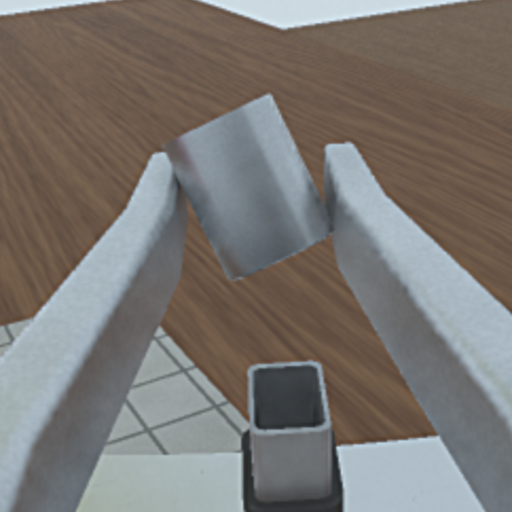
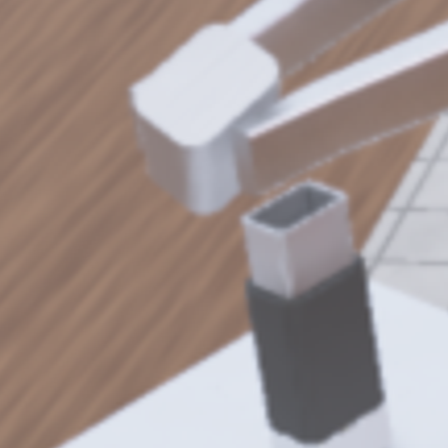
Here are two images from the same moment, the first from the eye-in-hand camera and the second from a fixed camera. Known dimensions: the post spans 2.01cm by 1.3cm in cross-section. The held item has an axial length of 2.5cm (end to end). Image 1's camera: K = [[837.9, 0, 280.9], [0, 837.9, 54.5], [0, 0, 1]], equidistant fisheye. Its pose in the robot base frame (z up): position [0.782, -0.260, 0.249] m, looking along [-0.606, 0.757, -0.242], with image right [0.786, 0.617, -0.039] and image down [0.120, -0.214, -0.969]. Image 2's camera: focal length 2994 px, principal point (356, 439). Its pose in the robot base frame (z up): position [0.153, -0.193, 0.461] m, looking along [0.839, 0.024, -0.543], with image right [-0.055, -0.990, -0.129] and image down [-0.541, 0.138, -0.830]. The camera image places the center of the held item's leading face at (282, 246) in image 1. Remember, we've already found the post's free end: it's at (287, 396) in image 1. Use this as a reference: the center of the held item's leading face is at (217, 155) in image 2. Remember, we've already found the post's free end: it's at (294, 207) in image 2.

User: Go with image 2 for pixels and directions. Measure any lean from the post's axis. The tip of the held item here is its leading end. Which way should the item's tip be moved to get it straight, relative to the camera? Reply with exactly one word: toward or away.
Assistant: toward

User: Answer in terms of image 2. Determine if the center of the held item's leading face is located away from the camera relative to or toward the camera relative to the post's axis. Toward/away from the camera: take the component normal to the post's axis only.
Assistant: toward

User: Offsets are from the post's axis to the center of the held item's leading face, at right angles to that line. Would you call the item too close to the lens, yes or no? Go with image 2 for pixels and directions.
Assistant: Yes

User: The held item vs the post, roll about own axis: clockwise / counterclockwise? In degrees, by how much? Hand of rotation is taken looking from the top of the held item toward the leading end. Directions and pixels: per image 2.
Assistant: 0°

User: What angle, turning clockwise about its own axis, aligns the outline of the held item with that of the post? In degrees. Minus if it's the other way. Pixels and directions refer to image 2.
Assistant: 0

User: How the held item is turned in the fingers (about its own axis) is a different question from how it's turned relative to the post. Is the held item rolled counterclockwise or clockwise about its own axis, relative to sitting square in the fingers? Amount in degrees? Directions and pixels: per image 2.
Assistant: clockwise, 4°

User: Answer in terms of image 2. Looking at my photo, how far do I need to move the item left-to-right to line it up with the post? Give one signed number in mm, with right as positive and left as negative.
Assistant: +13.9 mm

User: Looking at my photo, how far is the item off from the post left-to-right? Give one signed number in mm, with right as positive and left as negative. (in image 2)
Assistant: -13.9 mm

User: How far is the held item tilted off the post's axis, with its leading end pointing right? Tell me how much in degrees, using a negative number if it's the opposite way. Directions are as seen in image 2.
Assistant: -1

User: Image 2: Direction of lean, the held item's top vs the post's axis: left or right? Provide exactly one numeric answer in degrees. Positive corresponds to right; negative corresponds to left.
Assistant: 1
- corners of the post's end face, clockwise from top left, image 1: (247, 364), (320, 360), (332, 430), (249, 435)
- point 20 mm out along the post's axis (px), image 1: (282, 296)
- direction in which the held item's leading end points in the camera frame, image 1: [0.44, 0.90, -0.05]
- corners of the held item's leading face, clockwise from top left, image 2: (137, 169), (228, 88), (296, 140), (205, 223)
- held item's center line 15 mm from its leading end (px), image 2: (210, 113)
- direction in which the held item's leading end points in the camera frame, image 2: [0.05, 0.47, 0.88]
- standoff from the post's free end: 20.2 mm
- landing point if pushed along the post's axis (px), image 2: (232, 240)
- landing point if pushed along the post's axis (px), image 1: (286, 341)

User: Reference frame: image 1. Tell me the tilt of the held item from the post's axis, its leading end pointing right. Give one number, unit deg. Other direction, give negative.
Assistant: 23

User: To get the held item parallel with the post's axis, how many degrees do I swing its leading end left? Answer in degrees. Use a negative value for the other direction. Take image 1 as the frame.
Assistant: 23
